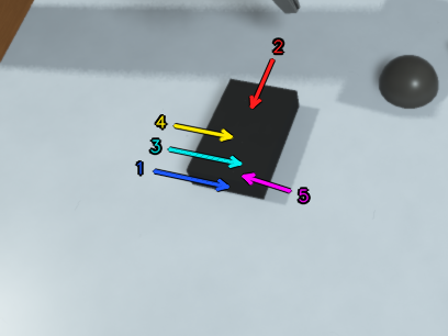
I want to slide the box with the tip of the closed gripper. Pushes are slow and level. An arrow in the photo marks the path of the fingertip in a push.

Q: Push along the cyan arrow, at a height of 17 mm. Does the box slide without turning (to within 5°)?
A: No.
